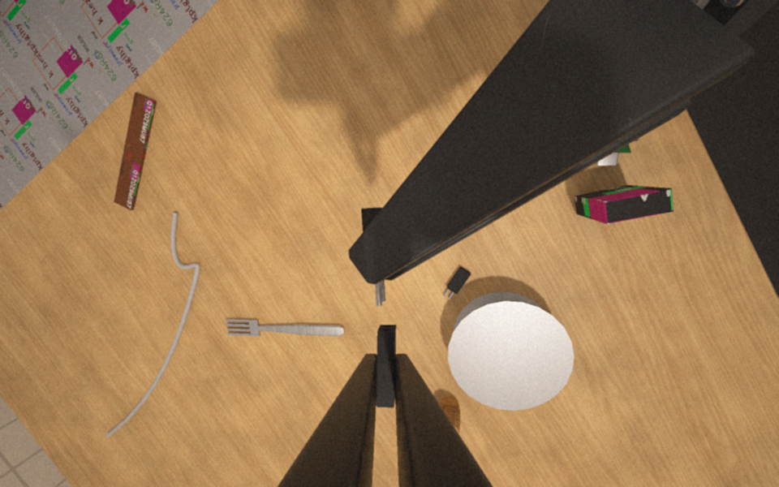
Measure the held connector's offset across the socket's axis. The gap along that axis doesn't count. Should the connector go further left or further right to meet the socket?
right
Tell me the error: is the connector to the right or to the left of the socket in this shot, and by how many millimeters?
To the left, 2.1 millimeters
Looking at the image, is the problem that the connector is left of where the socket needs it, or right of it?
It's left of it.
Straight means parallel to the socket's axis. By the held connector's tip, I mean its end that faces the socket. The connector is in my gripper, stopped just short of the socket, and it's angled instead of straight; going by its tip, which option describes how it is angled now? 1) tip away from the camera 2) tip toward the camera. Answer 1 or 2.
1
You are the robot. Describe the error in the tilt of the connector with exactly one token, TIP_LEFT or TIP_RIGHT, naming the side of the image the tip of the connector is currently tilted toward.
TIP_RIGHT
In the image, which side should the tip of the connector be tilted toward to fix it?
Left
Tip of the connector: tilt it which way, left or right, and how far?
4° to the left
